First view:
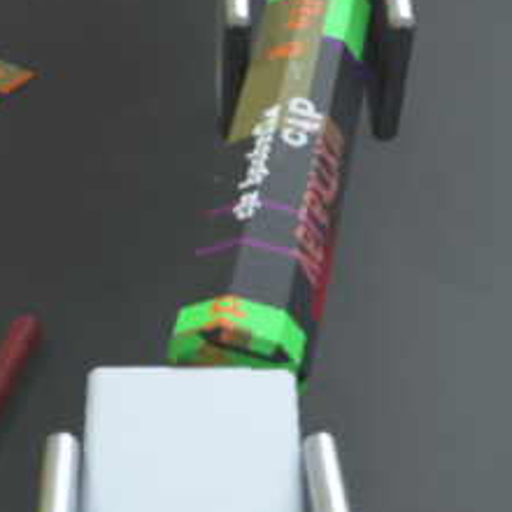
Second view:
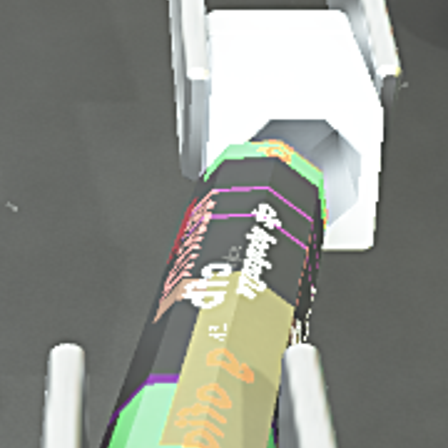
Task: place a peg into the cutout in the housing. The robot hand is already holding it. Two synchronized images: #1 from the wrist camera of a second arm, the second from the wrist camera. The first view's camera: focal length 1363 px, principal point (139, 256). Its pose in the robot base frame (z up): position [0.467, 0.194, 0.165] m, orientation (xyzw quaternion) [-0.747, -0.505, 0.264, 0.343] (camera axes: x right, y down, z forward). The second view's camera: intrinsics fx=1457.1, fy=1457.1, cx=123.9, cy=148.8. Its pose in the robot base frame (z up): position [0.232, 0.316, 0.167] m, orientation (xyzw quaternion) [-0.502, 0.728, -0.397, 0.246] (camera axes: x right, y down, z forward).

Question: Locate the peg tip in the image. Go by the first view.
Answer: (232, 383)
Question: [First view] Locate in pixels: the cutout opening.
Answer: (190, 427)
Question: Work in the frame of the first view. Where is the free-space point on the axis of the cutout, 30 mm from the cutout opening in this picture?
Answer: (190, 232)
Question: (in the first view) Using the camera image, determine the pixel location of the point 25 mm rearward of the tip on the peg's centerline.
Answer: (269, 228)
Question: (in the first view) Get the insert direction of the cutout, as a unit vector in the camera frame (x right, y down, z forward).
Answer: [-0.03, 0.73, -0.68]
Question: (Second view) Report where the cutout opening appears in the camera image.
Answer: (296, 180)
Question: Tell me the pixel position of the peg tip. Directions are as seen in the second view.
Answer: (263, 193)
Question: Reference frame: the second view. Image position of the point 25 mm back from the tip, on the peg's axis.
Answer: (236, 293)
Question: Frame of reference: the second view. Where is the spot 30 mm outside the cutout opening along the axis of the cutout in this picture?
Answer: (323, 299)
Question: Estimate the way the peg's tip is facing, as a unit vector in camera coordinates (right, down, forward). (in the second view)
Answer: [0.21, -0.43, 0.88]
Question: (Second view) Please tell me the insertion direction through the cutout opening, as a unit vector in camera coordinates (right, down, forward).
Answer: [0.00, -0.44, 0.90]
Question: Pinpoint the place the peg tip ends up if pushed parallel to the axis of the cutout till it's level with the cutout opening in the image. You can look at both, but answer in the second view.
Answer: (260, 174)
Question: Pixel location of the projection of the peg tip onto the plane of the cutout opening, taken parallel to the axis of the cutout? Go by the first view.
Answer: (233, 423)
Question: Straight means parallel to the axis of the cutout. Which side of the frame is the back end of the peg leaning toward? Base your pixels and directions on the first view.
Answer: Right
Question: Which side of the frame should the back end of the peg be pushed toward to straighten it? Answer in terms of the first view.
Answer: Left
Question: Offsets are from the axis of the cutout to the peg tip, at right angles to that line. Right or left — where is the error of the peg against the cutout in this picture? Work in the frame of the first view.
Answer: Right
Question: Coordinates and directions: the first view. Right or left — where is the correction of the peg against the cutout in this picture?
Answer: Left
